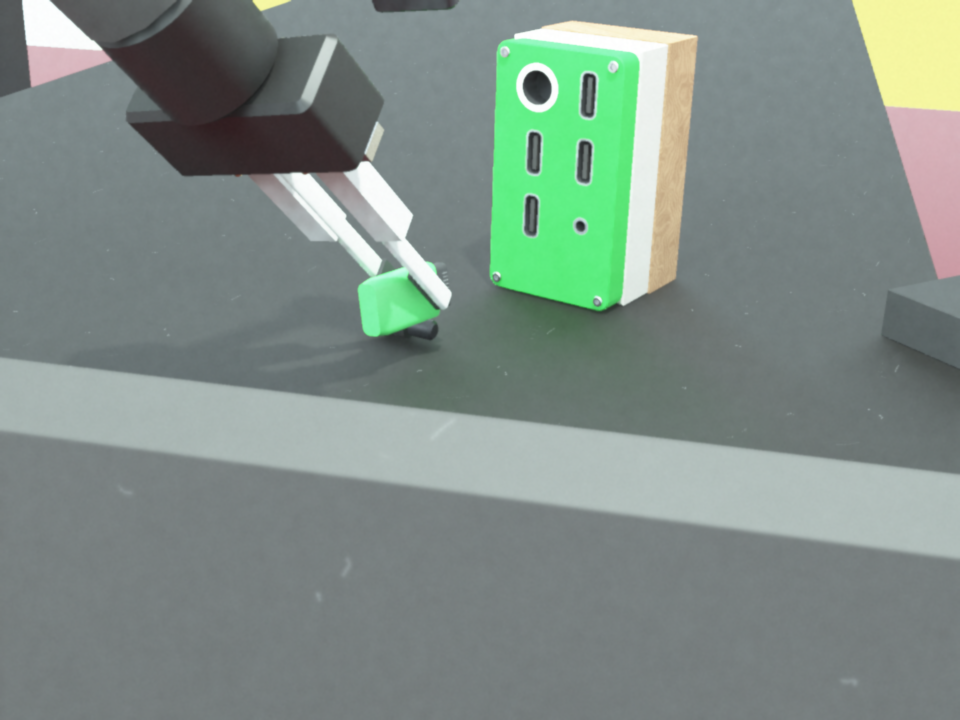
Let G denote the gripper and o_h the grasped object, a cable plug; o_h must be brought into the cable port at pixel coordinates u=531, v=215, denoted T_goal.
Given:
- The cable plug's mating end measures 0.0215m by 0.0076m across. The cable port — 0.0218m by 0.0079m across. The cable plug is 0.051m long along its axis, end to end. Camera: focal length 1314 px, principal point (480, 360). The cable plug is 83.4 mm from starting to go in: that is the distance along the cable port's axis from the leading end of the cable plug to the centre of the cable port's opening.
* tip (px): (443, 284)
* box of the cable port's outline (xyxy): [523, 194, 538, 237]
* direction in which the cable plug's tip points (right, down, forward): [0.64, -0.27, 0.72]
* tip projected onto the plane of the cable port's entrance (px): (535, 243)
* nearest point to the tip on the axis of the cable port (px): (438, 253)
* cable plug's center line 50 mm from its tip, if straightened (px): (378, 312)
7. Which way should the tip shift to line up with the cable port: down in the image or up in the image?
up
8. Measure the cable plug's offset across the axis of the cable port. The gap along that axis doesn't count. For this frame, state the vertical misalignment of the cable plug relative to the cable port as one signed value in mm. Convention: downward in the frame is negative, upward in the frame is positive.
-14 mm
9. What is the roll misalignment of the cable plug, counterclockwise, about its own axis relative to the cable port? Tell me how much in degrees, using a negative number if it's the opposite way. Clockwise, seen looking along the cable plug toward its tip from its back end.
10
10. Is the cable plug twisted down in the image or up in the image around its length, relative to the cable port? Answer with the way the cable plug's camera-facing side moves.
up
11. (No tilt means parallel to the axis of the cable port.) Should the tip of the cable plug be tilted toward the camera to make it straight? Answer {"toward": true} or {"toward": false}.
{"toward": false}
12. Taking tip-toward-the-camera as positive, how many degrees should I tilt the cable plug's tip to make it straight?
-5 degrees
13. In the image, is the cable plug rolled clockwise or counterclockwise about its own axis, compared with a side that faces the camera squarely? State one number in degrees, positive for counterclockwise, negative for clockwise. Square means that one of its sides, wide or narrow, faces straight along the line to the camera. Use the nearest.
-18
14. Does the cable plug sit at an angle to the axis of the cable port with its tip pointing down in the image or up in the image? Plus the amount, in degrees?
down, 3 deg
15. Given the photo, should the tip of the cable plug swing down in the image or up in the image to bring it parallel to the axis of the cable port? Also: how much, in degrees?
up, 3 deg
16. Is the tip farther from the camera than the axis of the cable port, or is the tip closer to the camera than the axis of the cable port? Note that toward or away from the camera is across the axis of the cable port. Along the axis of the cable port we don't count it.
farther
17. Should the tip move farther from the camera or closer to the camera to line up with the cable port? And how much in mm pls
closer, 5 mm
